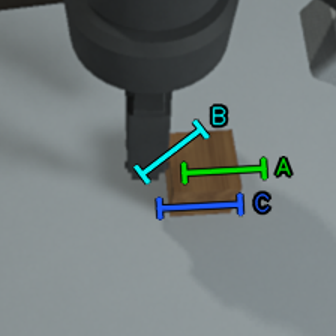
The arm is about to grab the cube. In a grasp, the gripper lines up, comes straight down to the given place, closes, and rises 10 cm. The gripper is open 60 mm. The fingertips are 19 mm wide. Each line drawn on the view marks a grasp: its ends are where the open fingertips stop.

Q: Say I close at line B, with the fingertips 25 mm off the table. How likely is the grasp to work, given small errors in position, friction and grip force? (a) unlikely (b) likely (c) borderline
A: a
